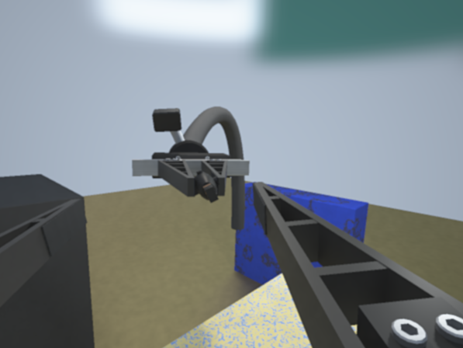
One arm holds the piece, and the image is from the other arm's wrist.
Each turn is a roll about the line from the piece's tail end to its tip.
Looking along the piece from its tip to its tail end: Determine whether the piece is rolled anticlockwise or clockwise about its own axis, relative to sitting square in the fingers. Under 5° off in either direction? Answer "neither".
Anticlockwise

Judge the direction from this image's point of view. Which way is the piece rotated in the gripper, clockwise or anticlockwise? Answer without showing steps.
Anticlockwise

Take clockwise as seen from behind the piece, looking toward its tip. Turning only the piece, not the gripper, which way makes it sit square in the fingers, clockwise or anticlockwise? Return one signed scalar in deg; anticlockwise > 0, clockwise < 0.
25

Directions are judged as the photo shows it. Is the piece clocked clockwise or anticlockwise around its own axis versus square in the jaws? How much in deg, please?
Anticlockwise, 25°

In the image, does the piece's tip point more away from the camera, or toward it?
Toward
